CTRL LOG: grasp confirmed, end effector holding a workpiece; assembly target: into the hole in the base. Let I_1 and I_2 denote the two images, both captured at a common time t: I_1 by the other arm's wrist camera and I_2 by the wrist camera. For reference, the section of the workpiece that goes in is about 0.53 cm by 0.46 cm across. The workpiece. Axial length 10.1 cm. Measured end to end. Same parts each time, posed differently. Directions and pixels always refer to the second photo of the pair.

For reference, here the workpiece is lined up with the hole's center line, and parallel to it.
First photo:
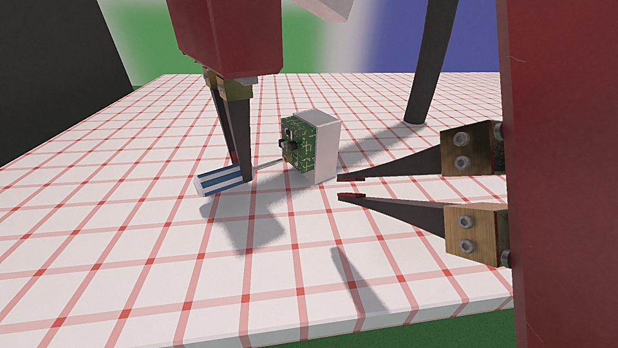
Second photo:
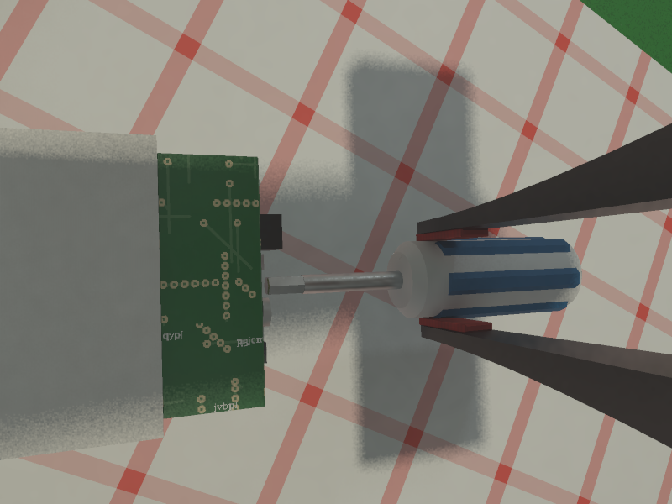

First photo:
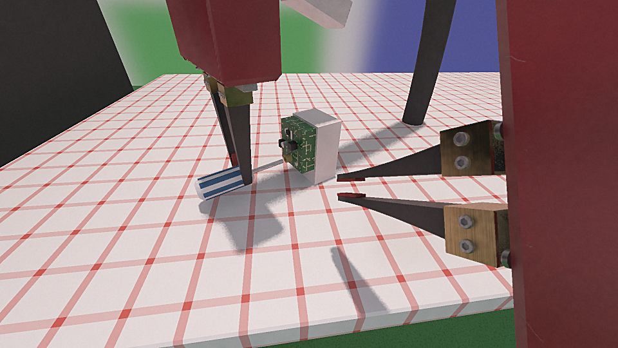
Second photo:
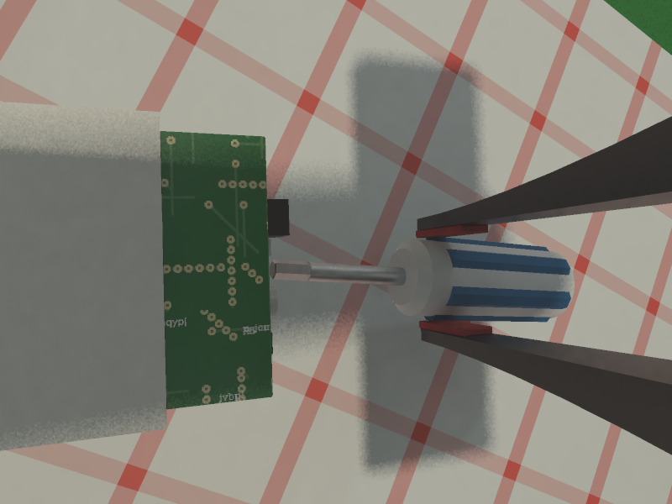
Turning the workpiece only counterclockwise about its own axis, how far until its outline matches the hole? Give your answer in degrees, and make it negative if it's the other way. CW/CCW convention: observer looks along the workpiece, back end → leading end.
-20

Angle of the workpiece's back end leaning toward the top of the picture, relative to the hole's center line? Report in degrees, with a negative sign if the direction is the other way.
-5

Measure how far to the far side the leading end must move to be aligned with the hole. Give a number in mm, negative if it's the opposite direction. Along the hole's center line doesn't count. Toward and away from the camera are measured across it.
0
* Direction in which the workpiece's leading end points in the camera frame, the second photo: [-0.90, -0.07, -0.44]
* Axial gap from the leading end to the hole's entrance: 5 mm

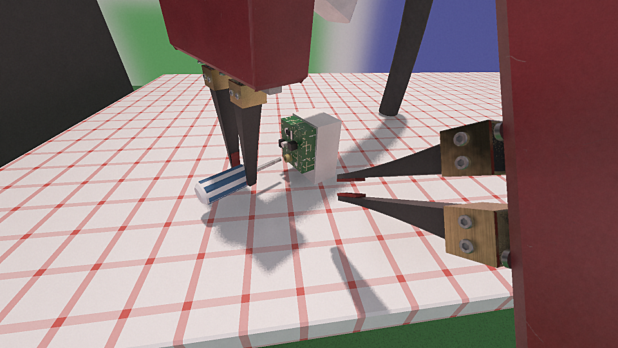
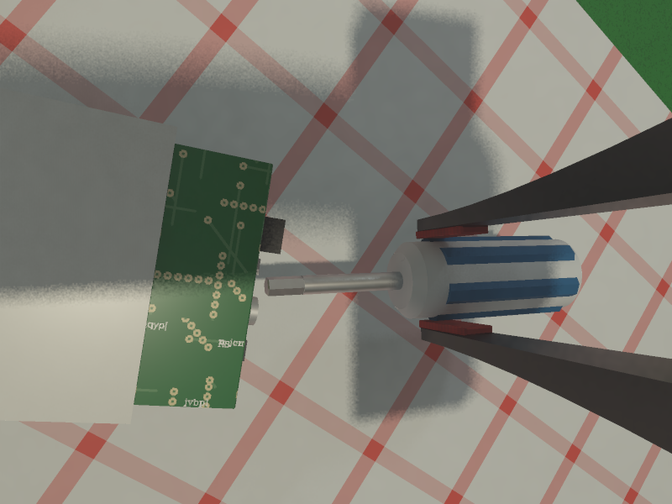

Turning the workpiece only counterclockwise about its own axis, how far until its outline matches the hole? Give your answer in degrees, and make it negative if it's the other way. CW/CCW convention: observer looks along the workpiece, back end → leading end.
-9

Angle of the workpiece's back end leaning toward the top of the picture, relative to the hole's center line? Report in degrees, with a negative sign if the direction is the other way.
+9

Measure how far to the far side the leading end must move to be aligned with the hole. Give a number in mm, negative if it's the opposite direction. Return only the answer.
+1
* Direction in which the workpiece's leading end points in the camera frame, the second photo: [-0.93, 0.02, -0.36]
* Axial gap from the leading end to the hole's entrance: 6 mm

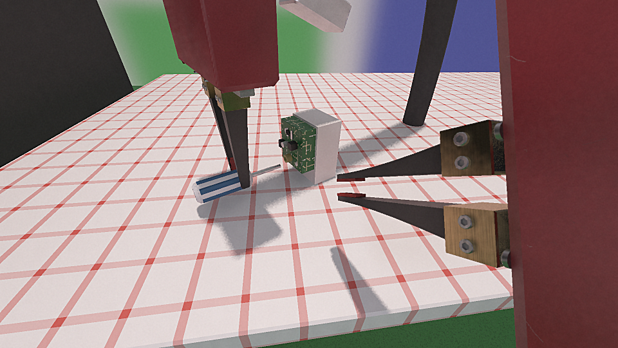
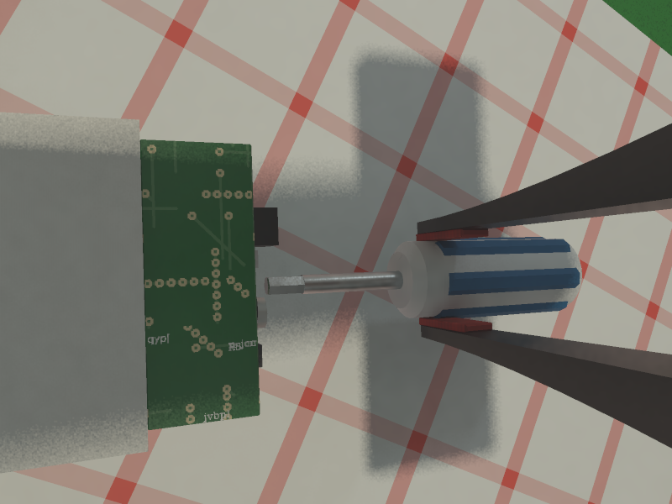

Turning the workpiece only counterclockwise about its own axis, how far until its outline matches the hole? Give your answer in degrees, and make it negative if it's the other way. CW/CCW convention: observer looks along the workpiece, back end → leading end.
0

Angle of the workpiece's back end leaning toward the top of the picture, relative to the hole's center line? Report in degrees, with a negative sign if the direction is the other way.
0

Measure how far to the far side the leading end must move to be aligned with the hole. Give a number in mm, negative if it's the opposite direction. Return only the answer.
-8
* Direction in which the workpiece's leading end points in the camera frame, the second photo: [-0.93, 0.02, -0.36]
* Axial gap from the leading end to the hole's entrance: 7 mm

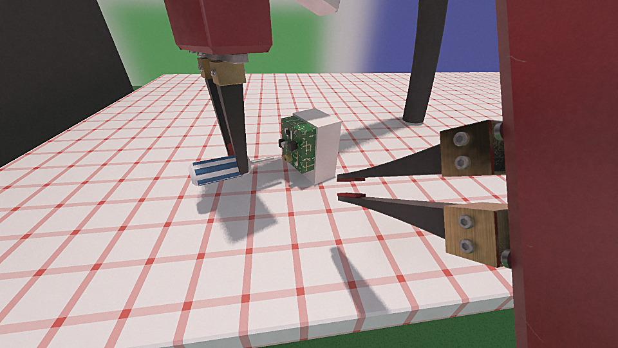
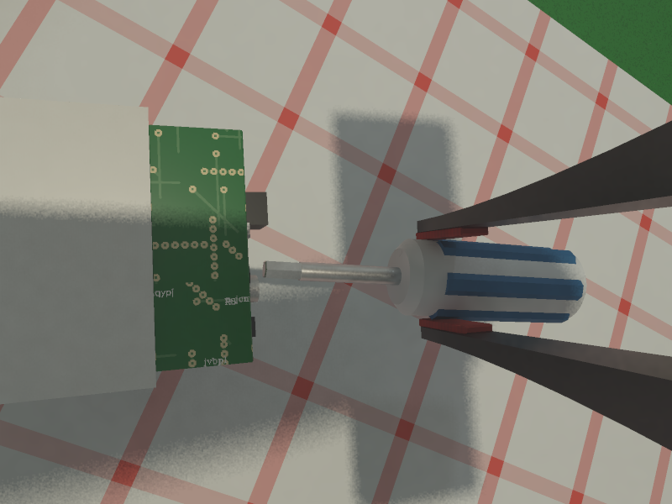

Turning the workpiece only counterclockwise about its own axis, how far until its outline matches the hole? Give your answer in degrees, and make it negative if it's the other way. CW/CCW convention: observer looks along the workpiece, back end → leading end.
-5

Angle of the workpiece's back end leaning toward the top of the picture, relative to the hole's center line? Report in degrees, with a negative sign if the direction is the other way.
-5

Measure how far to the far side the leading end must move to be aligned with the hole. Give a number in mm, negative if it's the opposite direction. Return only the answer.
+5
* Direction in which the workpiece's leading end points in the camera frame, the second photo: [-0.95, -0.06, -0.31]
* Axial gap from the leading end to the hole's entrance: 6 mm

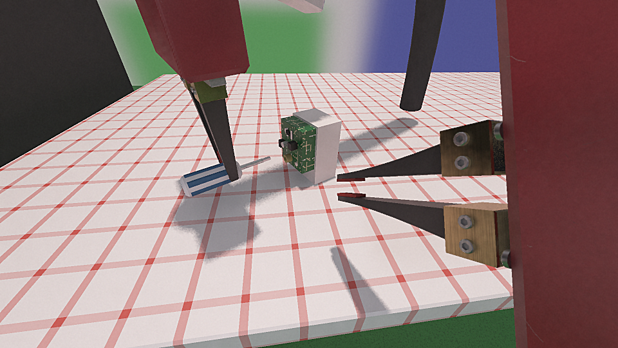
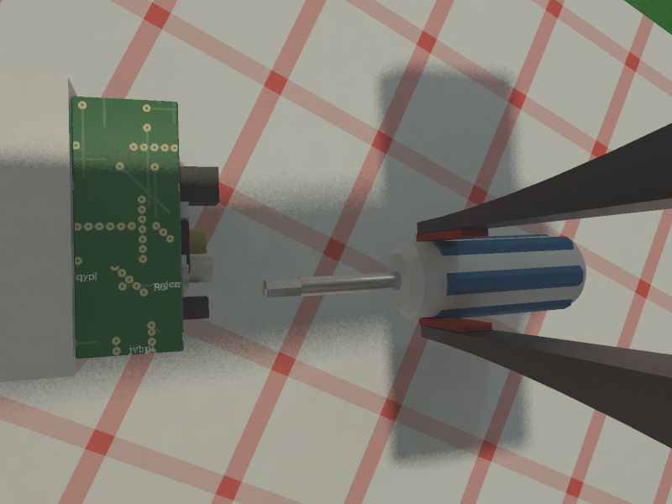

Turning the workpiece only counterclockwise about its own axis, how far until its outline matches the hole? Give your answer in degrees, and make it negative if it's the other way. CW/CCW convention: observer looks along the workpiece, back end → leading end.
0

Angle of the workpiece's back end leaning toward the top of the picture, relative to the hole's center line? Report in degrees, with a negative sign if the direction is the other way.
+1

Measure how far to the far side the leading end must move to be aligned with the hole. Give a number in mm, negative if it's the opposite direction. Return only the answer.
+1
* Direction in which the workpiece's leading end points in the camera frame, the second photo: [-0.95, 0.04, -0.31]
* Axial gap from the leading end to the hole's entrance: 15 mm
